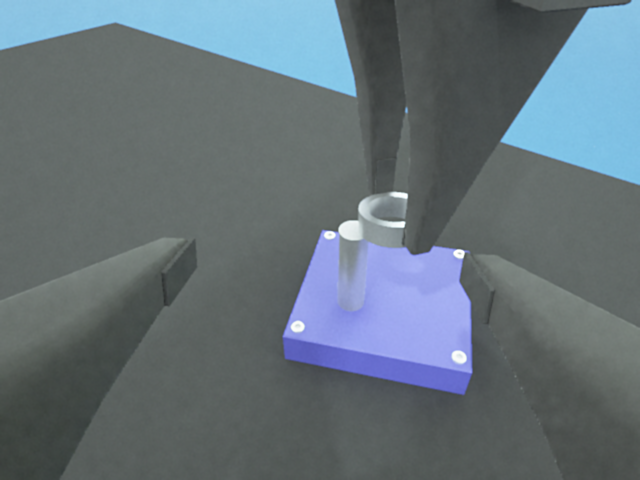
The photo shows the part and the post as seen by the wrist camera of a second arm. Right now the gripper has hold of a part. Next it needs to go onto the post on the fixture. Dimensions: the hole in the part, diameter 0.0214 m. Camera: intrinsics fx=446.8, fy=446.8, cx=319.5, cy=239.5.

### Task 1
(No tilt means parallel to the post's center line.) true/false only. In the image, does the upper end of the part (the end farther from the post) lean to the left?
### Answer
true

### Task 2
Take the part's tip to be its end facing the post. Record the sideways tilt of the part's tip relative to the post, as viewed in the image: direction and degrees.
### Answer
Right, 2°

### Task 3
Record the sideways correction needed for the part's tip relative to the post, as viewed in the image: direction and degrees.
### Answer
Left, 2°

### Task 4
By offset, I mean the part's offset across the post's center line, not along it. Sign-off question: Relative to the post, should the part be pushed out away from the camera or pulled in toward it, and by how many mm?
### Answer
Out away from the camera, 1 mm

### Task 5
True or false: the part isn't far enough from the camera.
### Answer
True

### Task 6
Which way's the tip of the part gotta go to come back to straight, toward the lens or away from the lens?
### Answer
Away

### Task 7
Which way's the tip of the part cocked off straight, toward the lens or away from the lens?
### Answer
Toward

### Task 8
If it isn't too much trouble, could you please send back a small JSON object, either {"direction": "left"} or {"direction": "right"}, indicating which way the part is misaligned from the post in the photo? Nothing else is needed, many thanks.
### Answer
{"direction": "right"}

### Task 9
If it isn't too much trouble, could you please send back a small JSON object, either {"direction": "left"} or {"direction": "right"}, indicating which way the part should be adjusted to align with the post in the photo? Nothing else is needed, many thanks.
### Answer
{"direction": "left"}

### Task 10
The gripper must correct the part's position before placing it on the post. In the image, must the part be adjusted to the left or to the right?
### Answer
To the left
